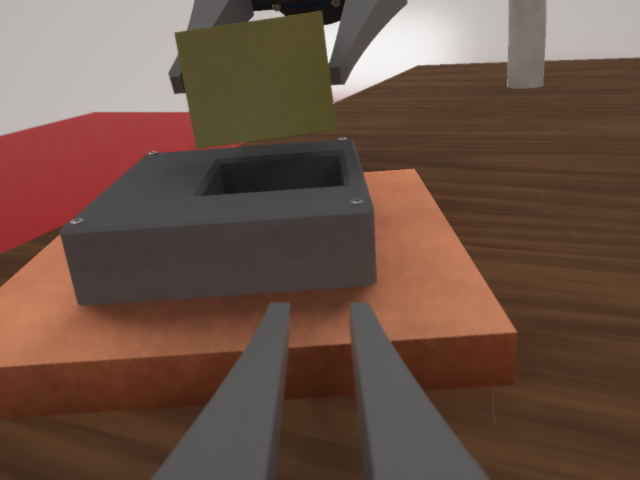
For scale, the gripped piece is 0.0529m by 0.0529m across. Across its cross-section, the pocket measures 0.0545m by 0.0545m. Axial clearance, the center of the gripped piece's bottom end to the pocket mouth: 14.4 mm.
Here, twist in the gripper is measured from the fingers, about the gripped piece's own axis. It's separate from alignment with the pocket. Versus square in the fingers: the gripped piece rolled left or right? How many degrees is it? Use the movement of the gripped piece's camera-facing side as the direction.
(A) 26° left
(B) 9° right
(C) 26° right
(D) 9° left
B

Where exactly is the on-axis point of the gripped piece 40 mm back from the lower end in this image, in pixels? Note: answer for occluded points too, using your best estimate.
(257,31)

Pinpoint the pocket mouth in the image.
(275,170)

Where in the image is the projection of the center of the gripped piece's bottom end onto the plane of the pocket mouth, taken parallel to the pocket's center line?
(276,167)

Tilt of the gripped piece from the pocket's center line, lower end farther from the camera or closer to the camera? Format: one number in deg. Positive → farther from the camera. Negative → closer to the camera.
-7

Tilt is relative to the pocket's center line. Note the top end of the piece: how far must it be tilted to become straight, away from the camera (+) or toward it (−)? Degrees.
-7°

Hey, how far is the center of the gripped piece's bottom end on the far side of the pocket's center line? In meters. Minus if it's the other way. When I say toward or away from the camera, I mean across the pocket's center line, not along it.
0.0056

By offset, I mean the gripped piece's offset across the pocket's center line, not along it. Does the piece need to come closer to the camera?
Yes.

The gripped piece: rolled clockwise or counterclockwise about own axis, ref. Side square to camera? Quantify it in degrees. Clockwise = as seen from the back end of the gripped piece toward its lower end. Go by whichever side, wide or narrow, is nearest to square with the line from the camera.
Clockwise, 6°

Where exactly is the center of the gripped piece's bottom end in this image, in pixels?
(273,133)

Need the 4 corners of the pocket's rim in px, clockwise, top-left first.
(220,159), (338,150), (344,184), (198,194)

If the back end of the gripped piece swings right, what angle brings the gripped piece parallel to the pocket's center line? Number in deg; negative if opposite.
3

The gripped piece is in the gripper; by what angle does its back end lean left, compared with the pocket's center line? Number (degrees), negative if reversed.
3

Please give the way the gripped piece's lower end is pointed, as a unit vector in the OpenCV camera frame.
[0.13, 0.96, 0.26]

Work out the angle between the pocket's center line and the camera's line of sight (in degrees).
76°

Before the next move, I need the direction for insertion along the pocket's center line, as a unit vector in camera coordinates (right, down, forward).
[0.07, 0.93, 0.37]

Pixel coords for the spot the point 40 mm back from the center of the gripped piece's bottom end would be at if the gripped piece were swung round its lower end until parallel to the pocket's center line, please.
(262,30)
